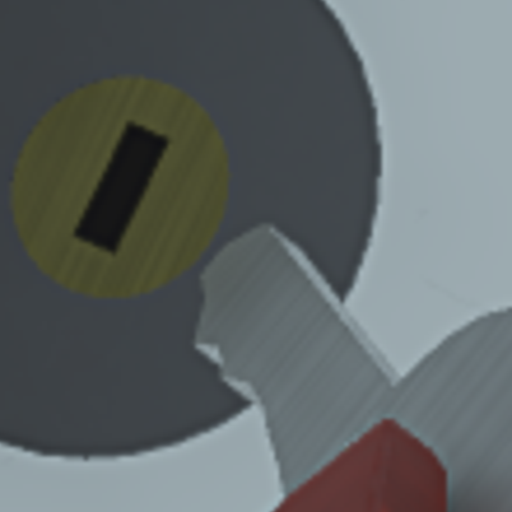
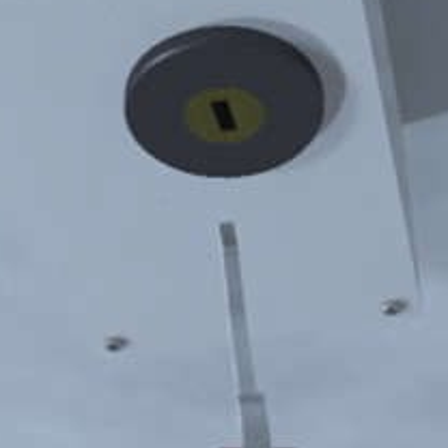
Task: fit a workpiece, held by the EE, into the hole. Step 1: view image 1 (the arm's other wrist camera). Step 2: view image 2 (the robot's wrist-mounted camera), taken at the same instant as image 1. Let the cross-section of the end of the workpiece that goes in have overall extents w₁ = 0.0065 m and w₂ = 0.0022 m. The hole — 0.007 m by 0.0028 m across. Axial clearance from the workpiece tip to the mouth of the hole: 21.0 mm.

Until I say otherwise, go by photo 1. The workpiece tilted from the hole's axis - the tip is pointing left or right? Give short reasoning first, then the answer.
Tip at (229, 273)
20 mm back along its center line: (311, 392)
If it were straight, that would be at (354, 398)
The difference has a component of 42.9 px left
At about 22.17 px/mm, that's 42.9 / 22.17 = 1.9 mm
Its rear end leans asin(1.9 / 20) = 5° that way, so its tip points right
Answer: right

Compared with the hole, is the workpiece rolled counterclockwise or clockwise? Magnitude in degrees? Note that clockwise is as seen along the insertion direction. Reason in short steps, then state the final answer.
Across its tip, its midline runs from (216, 288) to (241, 257)
Matched to the hole, that would run from (220, 291) to (238, 255)
So it's rolled about 14° clockwise
Answer: 14° clockwise

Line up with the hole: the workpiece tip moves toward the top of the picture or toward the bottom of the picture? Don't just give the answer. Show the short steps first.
Tip at (229, 273), hole at (121, 187)
Gap along the axis ≈ 21.0 mm
Pushed straight in, it lands at (127, 170)
Its miss has a component of 16.2 px toward the top of the picture
Scale that way ≈ 17.75 px/mm
Offset = 16.2 / 17.75 = 0.9 mm
Answer: down
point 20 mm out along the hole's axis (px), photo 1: (218, 286)
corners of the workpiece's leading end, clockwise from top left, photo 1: (225, 244), (258, 270), (233, 301), (200, 275)
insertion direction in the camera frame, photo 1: [-0.33, -0.04, 0.94]
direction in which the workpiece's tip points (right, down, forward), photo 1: [-0.24, -0.02, 0.97]
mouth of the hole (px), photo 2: (224, 115)
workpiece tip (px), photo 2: (226, 226)
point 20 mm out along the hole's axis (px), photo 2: (223, 217)
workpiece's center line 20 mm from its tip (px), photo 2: (239, 339)
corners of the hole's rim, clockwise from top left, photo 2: (209, 101), (227, 98), (237, 129), (220, 132)
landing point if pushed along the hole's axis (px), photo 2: (226, 119)

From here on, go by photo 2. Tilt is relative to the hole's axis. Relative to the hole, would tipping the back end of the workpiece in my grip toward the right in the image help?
No

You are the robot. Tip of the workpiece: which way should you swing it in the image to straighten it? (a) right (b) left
a

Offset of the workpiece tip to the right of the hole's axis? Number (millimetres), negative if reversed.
0.4
